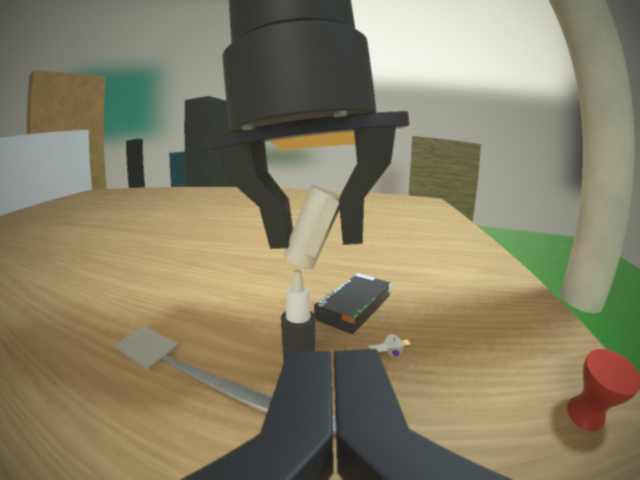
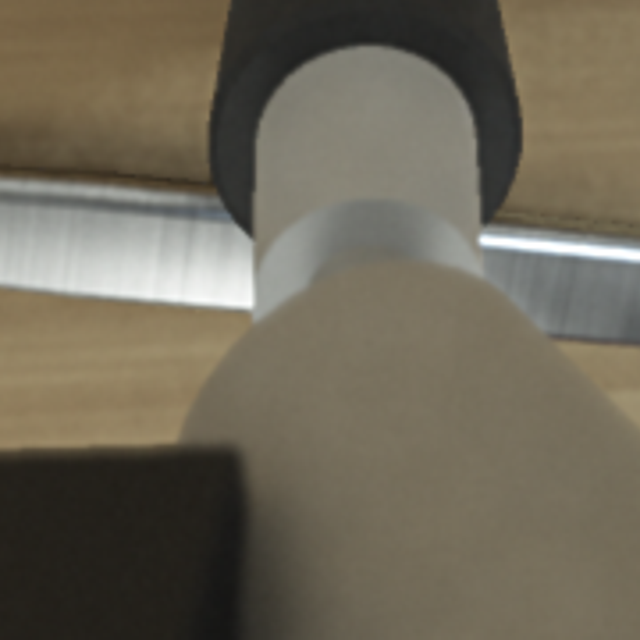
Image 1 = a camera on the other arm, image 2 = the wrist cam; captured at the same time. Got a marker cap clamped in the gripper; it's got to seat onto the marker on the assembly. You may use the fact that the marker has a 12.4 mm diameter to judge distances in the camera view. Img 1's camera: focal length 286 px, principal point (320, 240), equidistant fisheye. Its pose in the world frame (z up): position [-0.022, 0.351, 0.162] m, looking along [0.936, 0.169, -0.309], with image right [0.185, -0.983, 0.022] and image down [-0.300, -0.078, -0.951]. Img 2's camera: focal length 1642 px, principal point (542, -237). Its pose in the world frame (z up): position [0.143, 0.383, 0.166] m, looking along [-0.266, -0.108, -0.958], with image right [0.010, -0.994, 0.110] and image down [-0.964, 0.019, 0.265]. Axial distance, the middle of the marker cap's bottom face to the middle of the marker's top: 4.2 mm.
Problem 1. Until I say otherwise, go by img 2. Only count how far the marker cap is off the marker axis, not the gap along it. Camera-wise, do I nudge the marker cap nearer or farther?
farther
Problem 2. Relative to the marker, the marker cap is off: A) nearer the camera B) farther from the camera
A
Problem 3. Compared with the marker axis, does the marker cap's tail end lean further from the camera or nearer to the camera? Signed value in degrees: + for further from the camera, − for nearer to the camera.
-6
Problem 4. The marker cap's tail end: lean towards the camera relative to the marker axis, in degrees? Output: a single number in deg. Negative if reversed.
6
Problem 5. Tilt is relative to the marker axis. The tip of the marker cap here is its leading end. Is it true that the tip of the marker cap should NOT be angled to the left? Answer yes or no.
yes
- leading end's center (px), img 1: (298, 260)
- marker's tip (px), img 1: (297, 271)
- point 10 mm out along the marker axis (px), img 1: (297, 251)
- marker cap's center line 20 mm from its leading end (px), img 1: (314, 222)
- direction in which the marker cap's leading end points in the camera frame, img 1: [-0.38, 0.89, 0.26]
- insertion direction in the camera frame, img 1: [-0.02, 0.95, 0.31]
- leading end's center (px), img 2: (367, 452)
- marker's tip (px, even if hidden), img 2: (371, 442)
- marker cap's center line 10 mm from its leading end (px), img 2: (473, 605)
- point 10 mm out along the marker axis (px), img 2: (373, 624)
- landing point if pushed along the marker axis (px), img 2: (366, 385)
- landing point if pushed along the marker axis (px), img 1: (298, 268)
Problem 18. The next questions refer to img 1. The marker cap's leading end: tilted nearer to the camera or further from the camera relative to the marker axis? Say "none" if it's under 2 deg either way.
none
